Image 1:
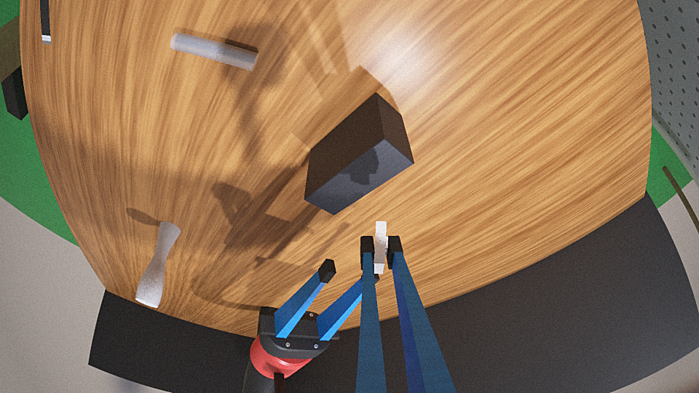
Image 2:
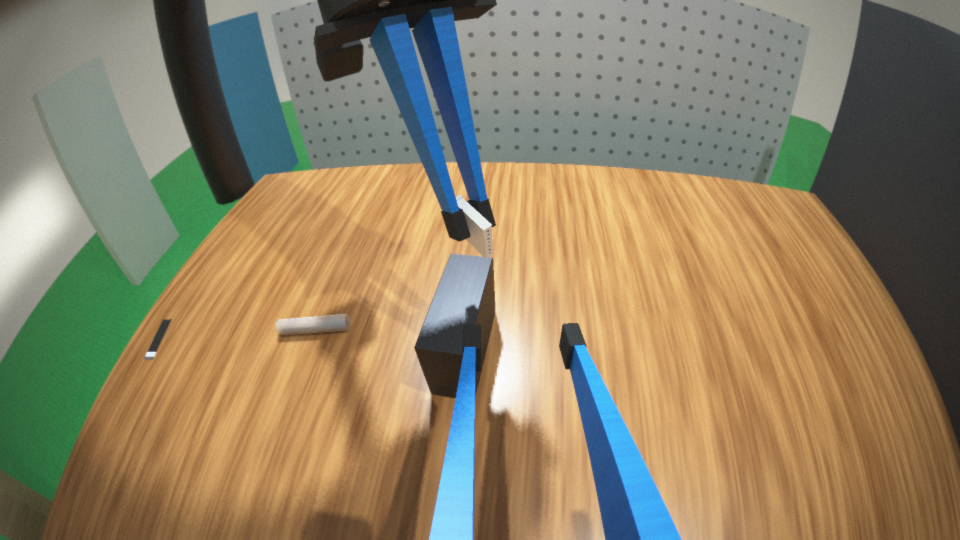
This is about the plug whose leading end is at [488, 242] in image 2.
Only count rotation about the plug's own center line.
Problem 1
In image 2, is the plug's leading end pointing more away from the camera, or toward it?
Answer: Toward

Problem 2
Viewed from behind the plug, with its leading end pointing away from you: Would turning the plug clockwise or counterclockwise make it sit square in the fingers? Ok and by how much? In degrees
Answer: Counterclockwise, 5.1°

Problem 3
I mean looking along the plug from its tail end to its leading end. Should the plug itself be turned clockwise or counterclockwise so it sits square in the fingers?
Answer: Counterclockwise
